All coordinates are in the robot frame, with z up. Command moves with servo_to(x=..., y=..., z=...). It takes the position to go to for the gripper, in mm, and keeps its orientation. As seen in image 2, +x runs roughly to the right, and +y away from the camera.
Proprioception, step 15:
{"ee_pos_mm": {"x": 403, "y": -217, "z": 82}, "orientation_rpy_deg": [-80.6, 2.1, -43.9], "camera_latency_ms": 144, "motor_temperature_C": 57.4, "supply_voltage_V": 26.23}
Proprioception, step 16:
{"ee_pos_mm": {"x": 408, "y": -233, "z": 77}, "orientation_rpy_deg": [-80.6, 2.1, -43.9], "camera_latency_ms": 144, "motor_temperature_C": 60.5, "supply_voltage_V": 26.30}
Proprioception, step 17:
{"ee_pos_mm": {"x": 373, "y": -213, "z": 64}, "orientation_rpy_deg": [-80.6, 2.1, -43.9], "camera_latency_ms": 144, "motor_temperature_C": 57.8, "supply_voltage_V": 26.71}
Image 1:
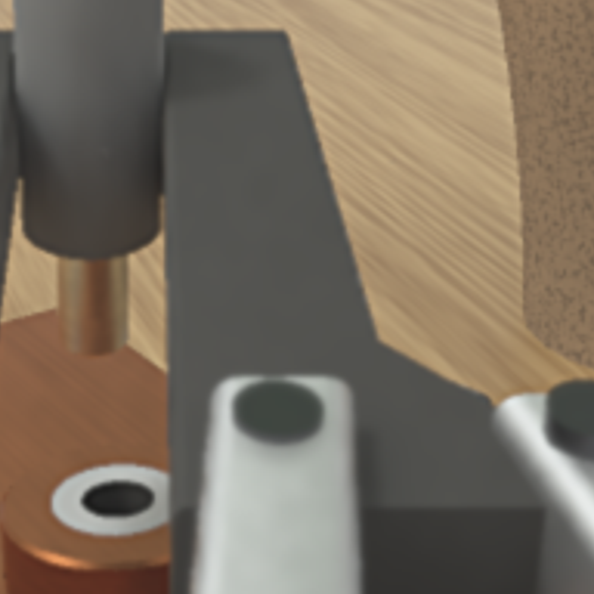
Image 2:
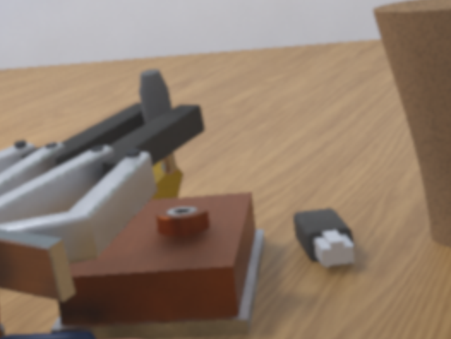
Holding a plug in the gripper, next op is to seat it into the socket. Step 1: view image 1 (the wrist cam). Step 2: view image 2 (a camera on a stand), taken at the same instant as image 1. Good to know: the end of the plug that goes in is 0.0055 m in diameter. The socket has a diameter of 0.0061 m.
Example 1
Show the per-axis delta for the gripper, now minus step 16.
{"x": -35, "y": 20, "z": -13}
